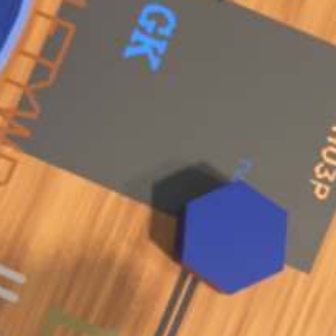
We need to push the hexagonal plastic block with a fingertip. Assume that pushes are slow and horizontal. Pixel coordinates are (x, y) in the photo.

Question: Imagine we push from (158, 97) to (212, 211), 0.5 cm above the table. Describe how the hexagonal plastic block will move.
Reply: It slides along with almost no turn.
